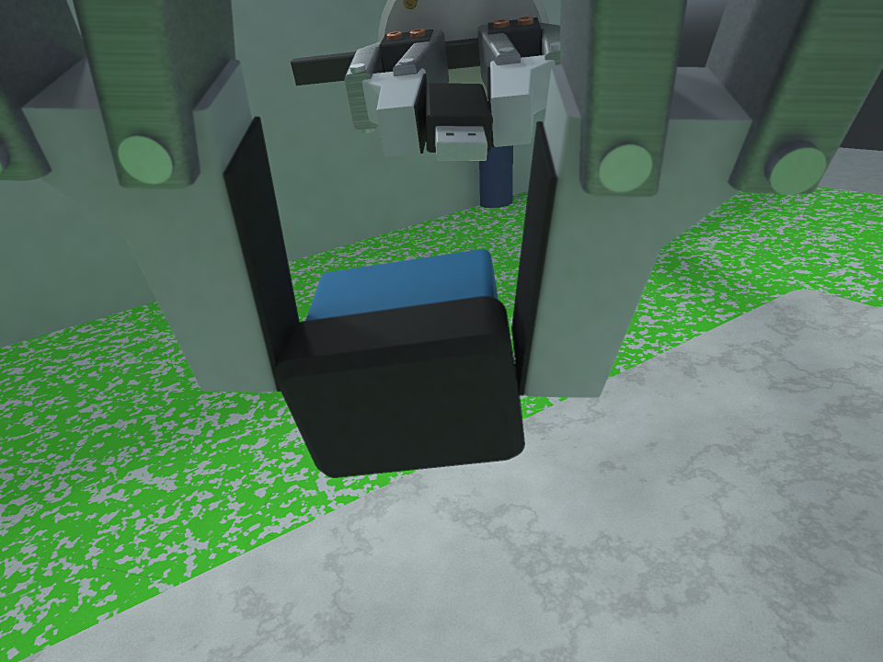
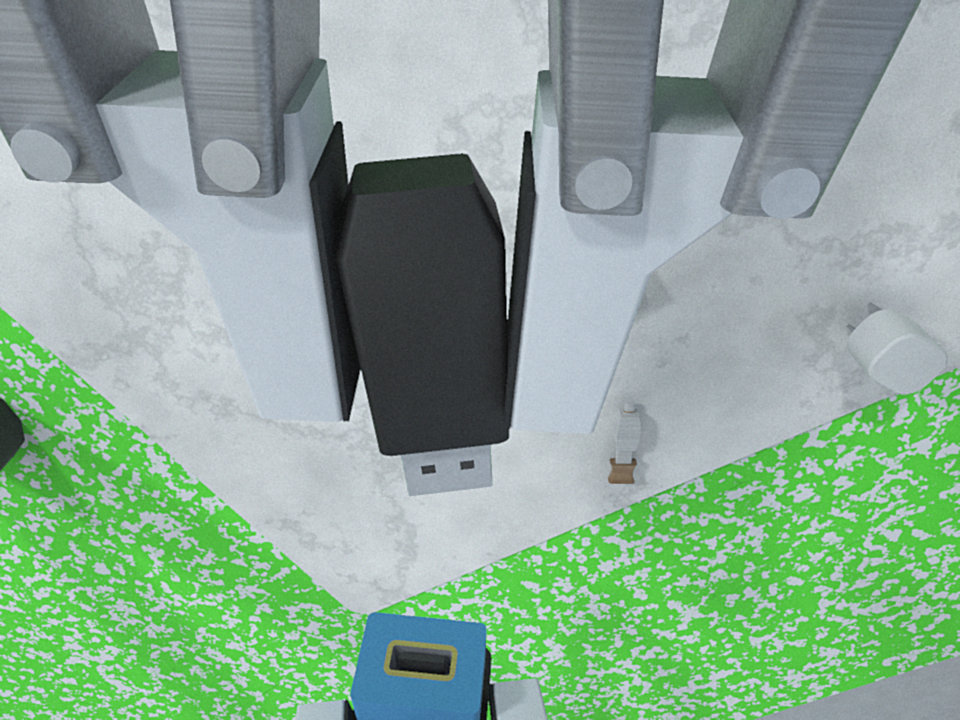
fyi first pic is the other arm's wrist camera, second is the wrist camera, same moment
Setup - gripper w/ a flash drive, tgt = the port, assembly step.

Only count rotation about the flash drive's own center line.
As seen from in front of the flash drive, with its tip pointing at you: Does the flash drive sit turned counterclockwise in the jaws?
no

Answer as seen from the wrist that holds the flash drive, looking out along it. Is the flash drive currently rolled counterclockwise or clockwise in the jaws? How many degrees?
8° counterclockwise

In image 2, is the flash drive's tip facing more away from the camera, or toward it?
away
